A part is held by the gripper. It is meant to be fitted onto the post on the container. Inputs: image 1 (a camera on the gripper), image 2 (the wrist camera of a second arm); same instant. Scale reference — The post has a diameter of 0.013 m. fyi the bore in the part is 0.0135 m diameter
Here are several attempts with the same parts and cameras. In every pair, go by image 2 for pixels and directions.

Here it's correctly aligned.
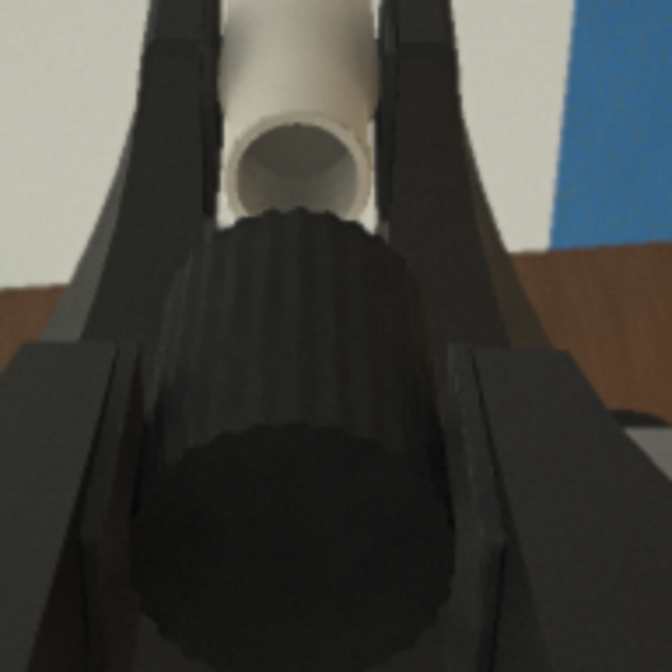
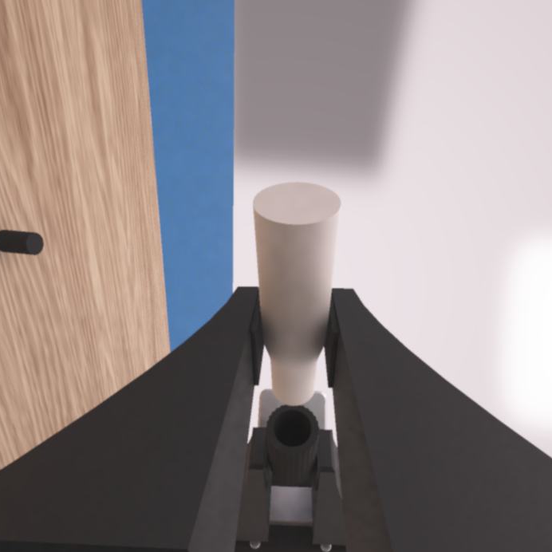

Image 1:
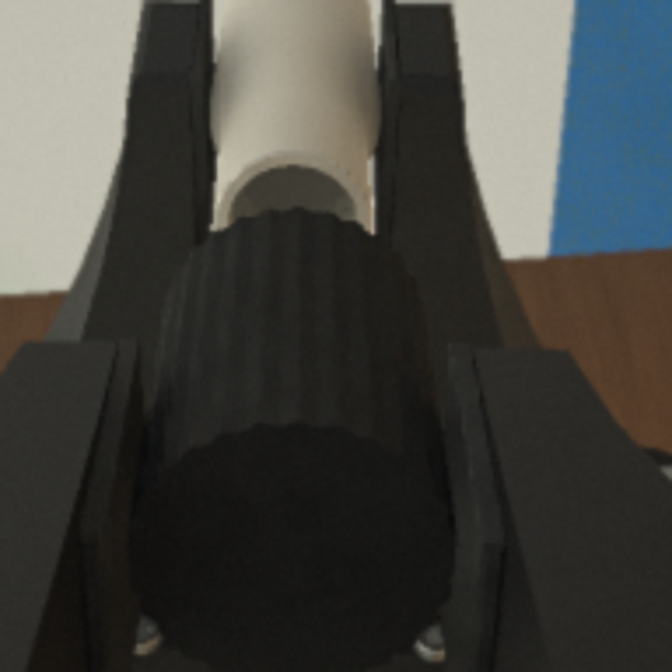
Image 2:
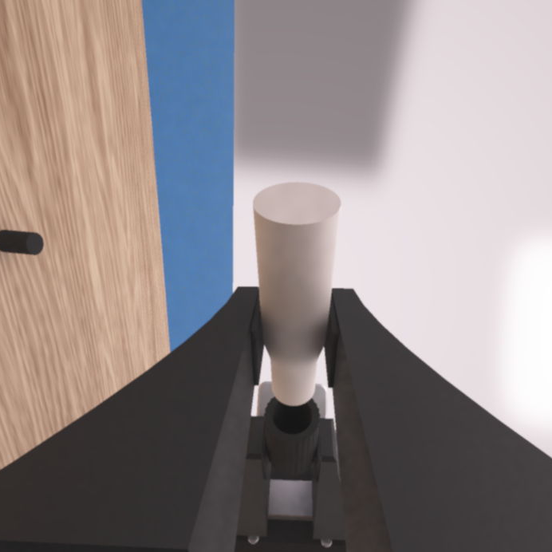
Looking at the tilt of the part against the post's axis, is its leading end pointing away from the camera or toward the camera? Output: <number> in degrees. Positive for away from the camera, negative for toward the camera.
0

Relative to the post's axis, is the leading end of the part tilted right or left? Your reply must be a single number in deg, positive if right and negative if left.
0
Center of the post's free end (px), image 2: (293, 386)

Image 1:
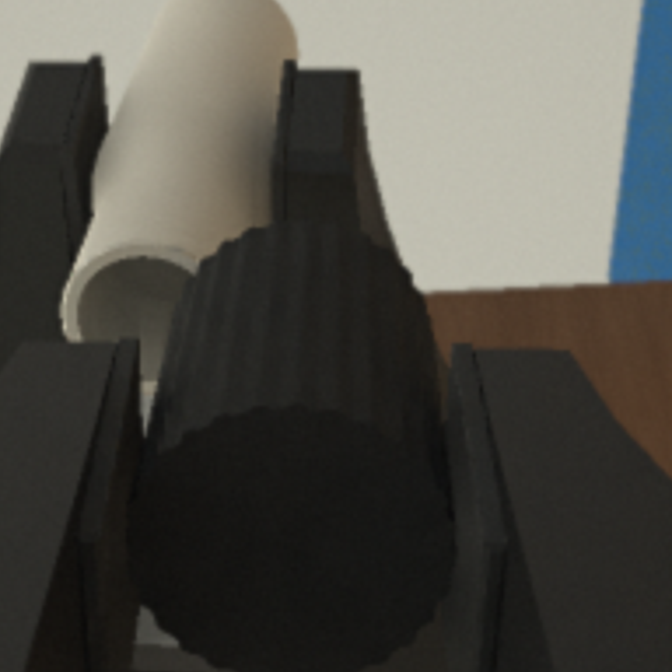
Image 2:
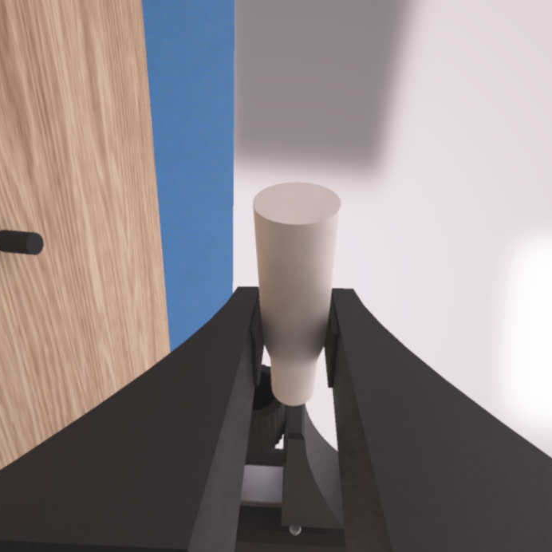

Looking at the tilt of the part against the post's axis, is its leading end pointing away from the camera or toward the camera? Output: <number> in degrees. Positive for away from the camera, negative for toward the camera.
-3

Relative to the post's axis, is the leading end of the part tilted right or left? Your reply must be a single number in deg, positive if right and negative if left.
1
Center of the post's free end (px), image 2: (293, 386)

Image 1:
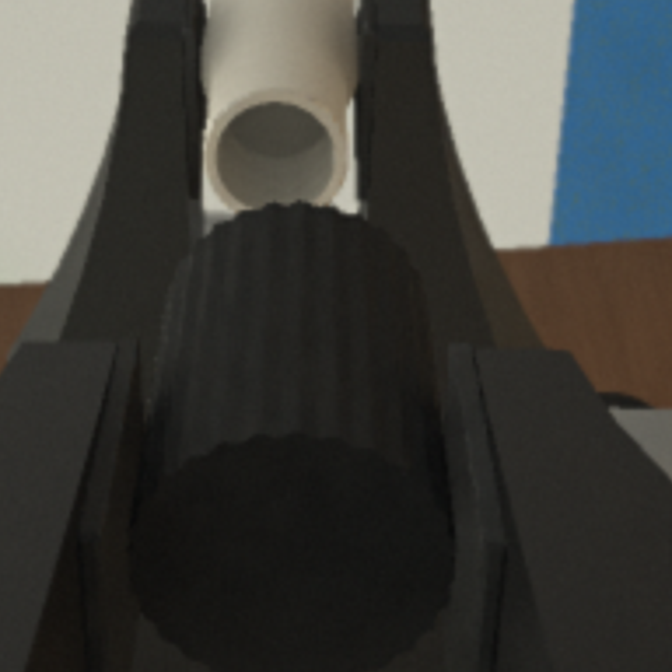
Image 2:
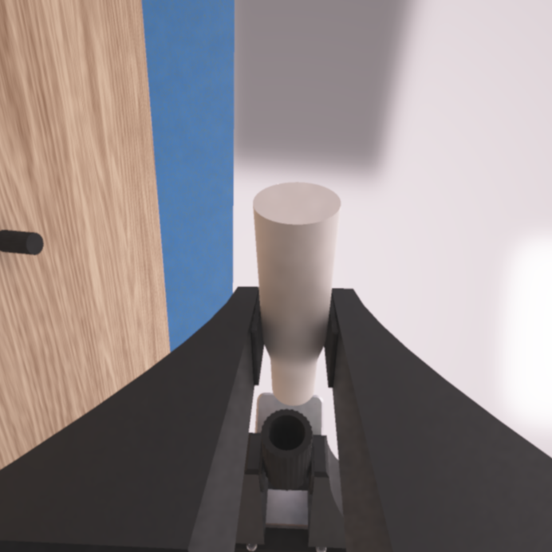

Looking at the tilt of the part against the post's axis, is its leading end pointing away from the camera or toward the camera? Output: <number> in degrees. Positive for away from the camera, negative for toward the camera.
2

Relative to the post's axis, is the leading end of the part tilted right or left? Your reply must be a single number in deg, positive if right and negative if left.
0
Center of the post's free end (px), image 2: (293, 386)

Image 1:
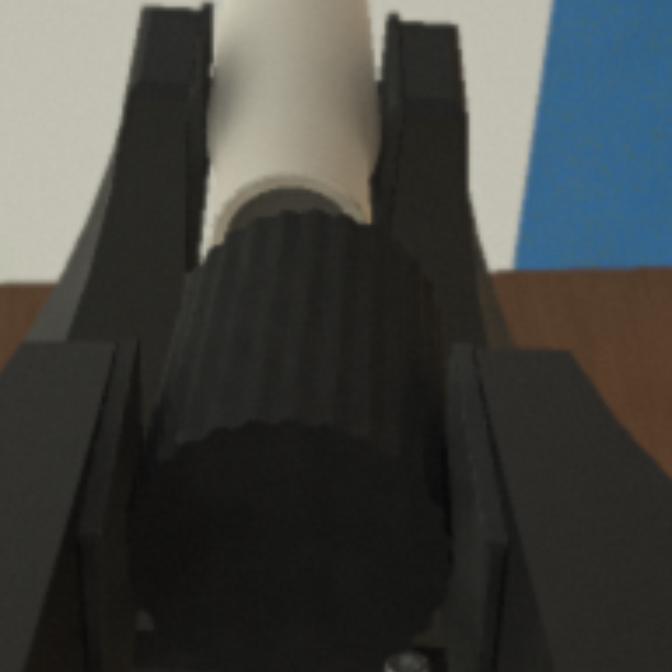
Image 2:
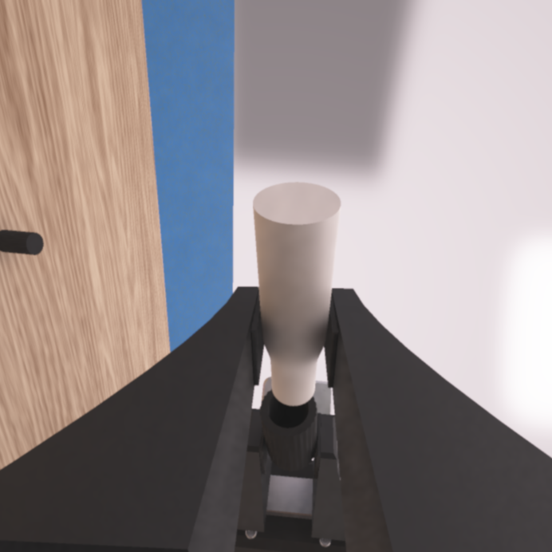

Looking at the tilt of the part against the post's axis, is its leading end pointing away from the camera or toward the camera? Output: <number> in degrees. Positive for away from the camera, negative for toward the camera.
0

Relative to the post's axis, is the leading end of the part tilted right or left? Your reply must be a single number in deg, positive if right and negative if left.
-3
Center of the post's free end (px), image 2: (293, 386)

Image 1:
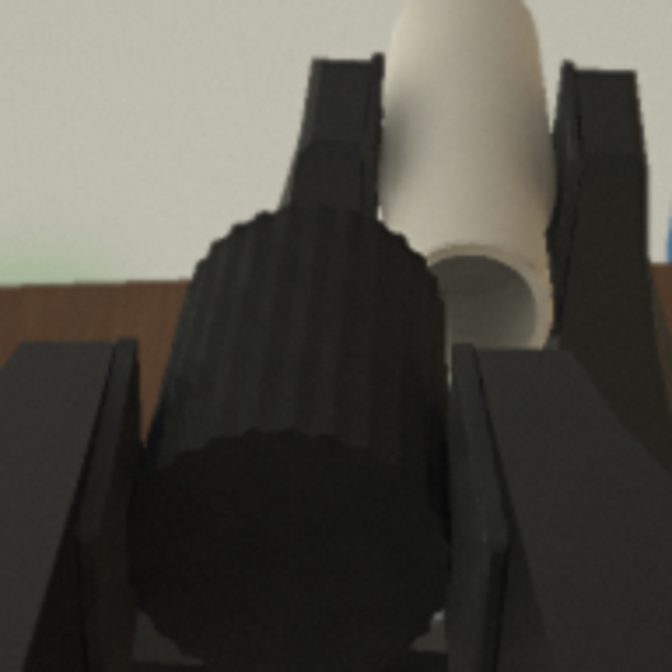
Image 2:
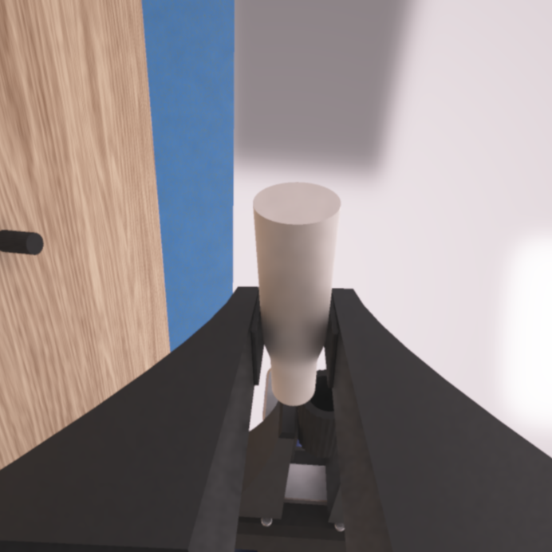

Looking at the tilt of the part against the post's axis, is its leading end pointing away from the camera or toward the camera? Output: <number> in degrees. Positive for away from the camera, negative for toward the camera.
1

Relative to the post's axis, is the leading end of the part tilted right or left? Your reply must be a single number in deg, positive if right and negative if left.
1
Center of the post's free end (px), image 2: (293, 386)
